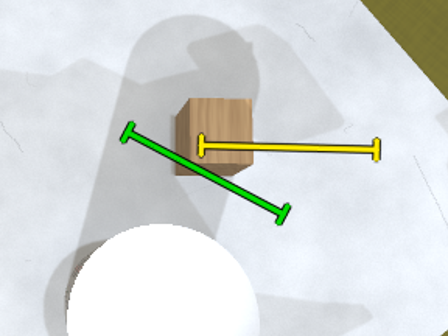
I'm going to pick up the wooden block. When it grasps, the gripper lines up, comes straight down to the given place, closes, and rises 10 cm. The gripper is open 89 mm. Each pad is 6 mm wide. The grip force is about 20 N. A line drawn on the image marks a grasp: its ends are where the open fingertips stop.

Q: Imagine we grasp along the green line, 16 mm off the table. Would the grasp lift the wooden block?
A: No.
